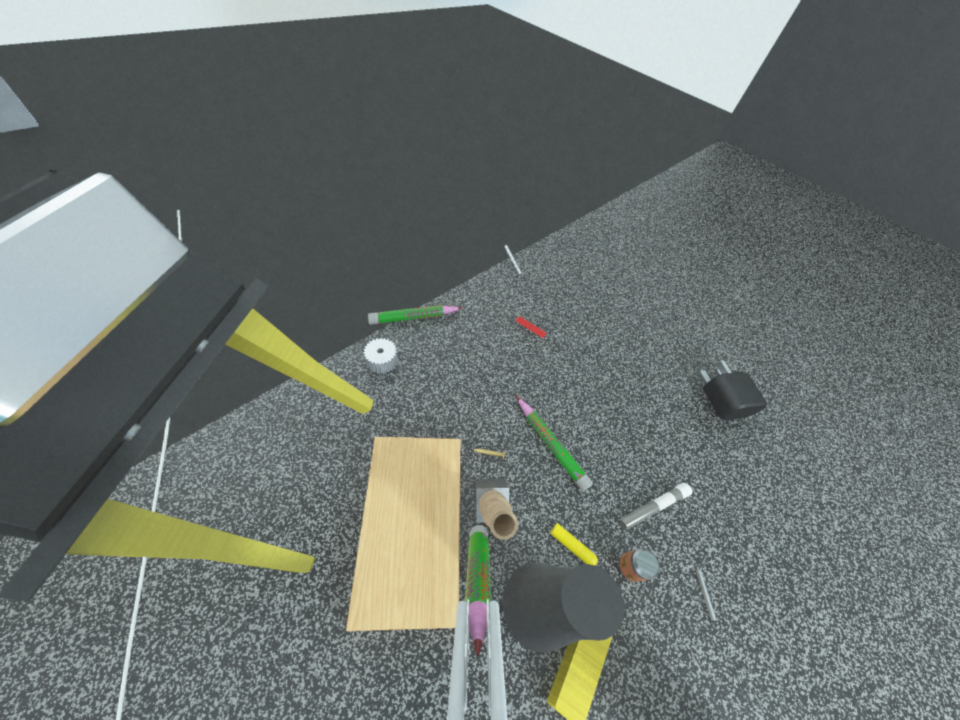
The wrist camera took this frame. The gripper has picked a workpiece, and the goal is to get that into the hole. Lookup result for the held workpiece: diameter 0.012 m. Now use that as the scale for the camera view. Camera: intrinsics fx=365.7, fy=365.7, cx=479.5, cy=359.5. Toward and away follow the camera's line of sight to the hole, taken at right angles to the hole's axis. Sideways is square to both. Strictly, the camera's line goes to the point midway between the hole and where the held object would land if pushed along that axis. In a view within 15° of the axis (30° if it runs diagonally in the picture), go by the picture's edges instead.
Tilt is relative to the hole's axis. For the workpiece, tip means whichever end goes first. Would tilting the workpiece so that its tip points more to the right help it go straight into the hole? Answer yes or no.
no
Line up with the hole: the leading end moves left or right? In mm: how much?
Right, 18 mm
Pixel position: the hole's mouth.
(504,525)
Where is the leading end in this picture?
(478,534)
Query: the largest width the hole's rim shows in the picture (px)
23 px
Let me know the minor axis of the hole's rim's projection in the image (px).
21 px
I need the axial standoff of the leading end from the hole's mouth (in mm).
14 mm
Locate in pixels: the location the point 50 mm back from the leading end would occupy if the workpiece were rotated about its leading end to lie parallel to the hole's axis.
(491,569)
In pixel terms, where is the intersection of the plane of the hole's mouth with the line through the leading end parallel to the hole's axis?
(476,526)
